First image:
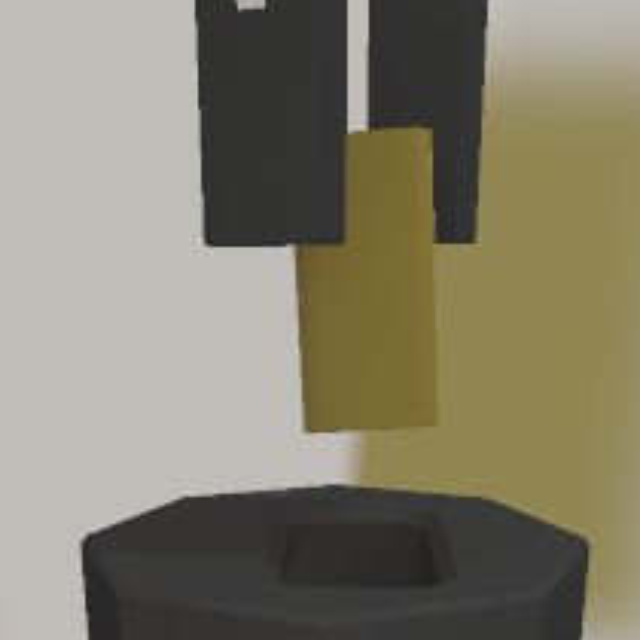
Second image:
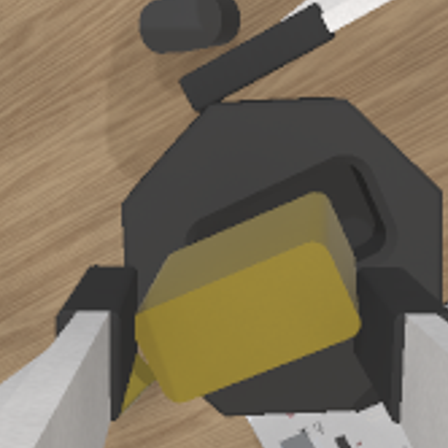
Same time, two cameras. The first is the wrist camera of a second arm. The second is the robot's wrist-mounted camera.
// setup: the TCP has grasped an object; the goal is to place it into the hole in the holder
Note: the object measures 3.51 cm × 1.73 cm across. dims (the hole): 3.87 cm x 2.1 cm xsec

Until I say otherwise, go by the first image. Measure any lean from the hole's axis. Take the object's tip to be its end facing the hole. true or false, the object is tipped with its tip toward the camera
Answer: true

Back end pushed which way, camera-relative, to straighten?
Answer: Toward the camera.

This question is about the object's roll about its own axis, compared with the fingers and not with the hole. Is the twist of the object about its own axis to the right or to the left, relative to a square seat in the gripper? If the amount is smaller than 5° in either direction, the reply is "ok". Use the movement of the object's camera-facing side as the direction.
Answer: right

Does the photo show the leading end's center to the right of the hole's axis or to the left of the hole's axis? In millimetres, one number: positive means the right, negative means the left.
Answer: 1.3

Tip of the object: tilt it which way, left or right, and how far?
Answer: 3° to the left

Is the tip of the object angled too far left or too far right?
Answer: Too far right

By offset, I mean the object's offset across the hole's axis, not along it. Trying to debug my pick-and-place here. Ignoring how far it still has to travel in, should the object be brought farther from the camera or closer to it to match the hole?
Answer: Closer
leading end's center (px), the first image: [369, 429]
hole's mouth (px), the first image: [358, 542]
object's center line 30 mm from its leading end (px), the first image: [360, 203]
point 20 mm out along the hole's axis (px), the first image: [360, 395]
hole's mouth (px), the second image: [291, 241]
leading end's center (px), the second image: [258, 262]
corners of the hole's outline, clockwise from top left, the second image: [186, 235], [355, 156], [395, 247], [228, 323]
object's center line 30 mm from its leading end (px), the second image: [246, 315]
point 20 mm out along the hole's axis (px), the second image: [300, 257]
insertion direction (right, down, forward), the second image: [0.00, -0.20, 0.98]
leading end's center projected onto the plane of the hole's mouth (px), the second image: [255, 250]
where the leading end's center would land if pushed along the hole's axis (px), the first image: [367, 528]

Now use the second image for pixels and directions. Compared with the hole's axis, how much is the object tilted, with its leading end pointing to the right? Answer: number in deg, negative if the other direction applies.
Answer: 7

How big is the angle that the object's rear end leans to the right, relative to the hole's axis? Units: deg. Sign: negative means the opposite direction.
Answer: -7
